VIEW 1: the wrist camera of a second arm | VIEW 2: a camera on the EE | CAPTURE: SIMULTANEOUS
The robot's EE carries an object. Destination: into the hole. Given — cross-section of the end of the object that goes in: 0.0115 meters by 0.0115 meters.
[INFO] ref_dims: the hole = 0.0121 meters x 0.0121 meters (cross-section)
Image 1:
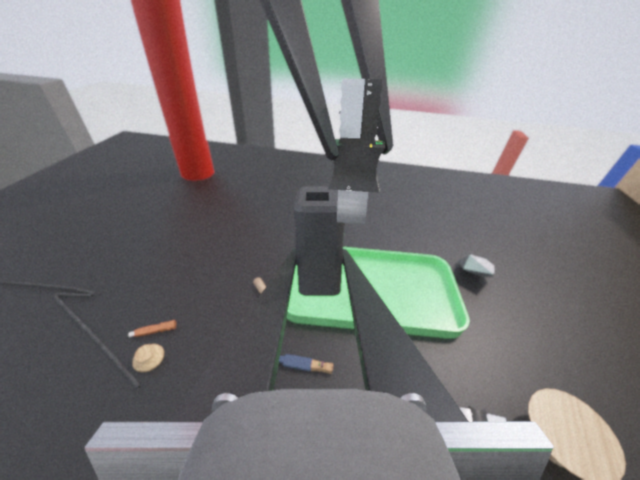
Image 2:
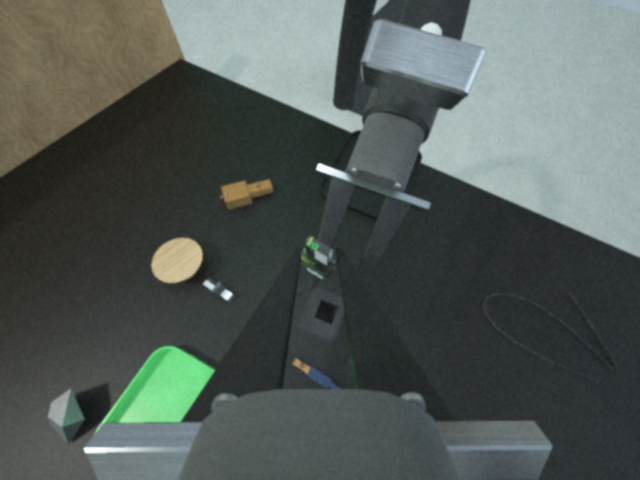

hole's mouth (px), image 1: [317, 196]
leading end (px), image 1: [351, 217]
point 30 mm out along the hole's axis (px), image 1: [317, 134]
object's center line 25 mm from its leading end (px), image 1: [356, 158]
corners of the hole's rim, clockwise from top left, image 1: [306, 192], [328, 192], [329, 201], [304, 201]
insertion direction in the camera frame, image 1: [0.00, 0.86, 0.51]
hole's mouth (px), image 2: [326, 311]
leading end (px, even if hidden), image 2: [319, 267]
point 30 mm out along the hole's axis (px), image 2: [327, 309]
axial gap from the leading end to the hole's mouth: 0.2 mm
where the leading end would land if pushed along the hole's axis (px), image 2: [319, 267]
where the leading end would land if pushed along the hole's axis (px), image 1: [351, 218]

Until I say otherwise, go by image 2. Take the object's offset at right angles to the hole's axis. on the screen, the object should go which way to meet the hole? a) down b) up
a

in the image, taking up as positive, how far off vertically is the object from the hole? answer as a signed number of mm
+28.9 mm

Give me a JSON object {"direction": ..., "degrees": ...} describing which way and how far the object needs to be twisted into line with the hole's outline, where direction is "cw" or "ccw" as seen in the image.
{"direction": "ccw", "degrees": 10}

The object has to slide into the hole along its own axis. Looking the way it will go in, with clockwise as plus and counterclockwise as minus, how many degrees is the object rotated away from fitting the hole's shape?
+10°

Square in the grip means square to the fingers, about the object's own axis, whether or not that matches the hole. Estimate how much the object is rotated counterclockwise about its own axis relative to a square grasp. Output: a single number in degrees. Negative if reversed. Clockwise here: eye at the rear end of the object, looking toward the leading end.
-32
